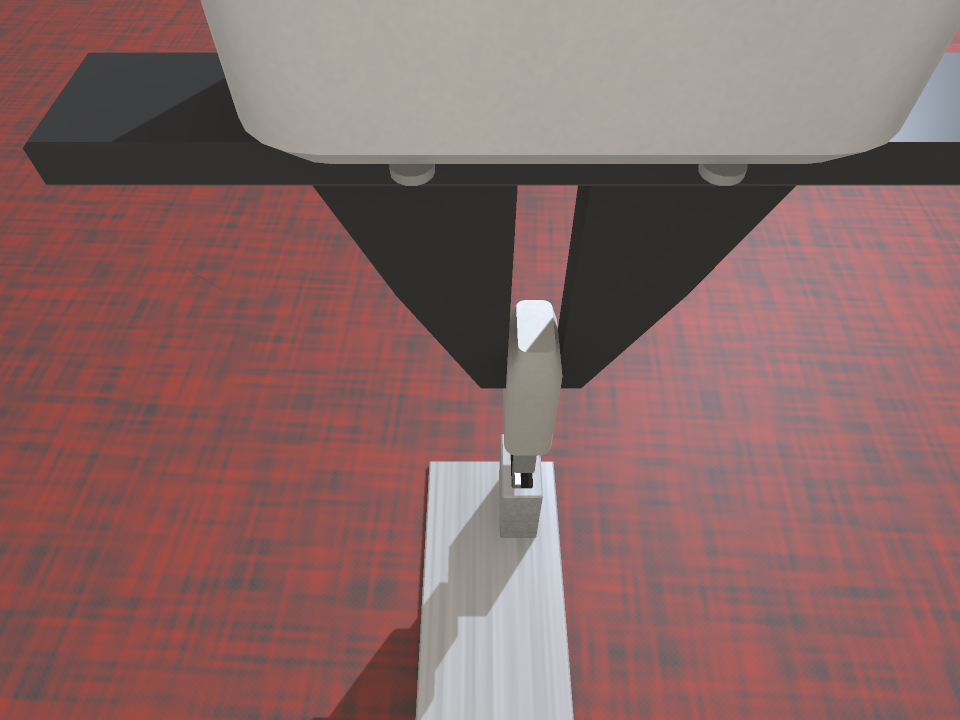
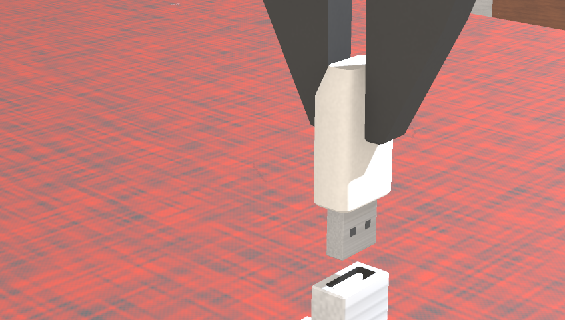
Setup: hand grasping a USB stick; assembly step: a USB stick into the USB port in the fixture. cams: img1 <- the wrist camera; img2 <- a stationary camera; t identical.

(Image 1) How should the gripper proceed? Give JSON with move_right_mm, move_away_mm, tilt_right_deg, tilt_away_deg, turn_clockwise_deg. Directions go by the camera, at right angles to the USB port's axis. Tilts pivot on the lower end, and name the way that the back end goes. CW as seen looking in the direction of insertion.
{"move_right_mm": -0.1, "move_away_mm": 0.2, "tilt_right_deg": 0, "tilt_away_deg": 0, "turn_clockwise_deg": 0}
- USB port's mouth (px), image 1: (521, 464)
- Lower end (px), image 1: (523, 449)
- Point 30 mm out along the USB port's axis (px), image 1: (529, 387)
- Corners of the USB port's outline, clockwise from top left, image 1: (510, 440), (530, 440), (533, 488), (511, 488)
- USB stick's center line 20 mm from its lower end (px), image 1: (528, 397)
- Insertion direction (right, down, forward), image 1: [0.00, 0.62, 0.79]
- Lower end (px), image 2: (351, 249)
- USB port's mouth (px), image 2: (350, 278)
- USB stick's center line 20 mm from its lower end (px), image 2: (353, 162)
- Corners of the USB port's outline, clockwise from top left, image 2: (324, 284), (359, 266), (376, 272), (342, 291)
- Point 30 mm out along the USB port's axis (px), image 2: (354, 148)
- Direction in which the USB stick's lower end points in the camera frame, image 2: [0.00, 0.94, 0.34]
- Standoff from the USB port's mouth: 0.70 cm
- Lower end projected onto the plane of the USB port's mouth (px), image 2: (350, 278)
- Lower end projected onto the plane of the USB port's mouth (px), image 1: (521, 464)
